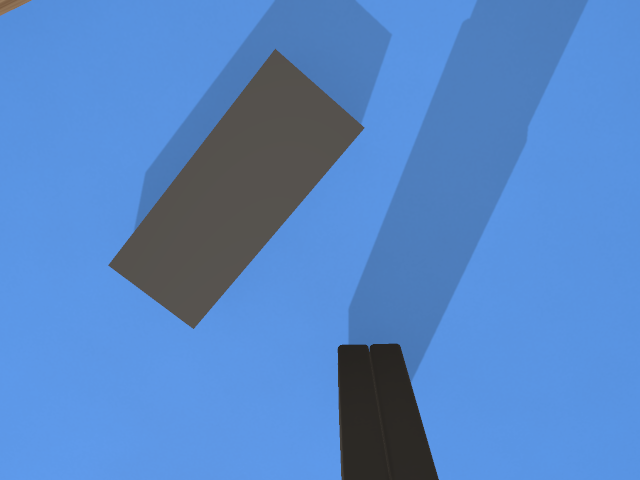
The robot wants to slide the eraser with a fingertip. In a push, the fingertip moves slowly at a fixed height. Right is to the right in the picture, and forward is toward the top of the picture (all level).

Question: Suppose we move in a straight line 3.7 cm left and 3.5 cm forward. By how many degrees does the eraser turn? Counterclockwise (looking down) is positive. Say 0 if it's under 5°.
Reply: -32

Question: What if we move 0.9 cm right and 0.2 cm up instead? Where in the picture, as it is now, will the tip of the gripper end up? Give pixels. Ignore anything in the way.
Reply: [405, 391]

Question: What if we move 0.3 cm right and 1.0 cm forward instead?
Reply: [381, 350]

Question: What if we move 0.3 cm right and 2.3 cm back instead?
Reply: [377, 465]
